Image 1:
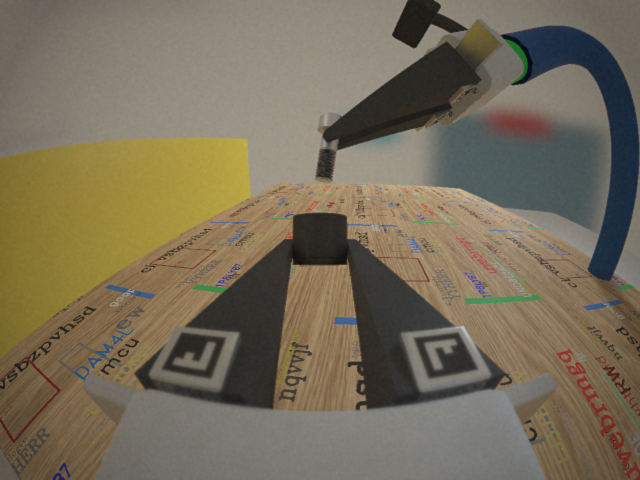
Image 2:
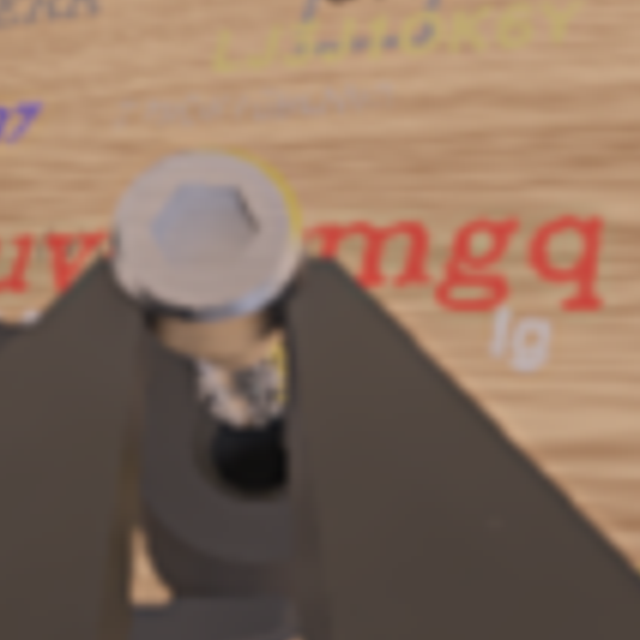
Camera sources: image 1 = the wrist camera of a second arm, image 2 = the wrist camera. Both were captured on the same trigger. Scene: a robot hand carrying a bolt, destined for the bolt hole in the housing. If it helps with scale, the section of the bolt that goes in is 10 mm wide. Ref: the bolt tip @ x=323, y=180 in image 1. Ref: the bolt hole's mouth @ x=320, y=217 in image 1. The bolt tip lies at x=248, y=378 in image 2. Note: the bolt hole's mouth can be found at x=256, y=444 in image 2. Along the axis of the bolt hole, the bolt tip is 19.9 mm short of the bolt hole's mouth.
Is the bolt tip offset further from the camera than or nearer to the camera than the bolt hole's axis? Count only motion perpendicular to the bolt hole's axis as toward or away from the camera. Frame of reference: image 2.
Nearer
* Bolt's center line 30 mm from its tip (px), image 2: x=215, y=265
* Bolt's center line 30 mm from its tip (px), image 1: x=331, y=129
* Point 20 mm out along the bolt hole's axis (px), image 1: x=320, y=181
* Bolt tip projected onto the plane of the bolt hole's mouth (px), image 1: x=323, y=217
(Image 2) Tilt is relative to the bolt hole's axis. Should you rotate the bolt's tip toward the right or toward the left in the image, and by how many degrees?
Toward the left, 6°
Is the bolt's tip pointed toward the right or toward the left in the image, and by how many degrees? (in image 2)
Toward the right, 6°
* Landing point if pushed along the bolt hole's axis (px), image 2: x=245, y=458
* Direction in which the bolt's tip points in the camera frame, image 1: [-0.15, 0.99, 0.02]
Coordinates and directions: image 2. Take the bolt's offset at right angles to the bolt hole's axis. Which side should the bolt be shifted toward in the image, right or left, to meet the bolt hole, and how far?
Right, 1.2 mm
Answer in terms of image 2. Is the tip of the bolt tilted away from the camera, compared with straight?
Yes
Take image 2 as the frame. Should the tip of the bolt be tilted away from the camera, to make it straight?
No
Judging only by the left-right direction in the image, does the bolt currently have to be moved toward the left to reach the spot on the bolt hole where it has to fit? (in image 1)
Yes
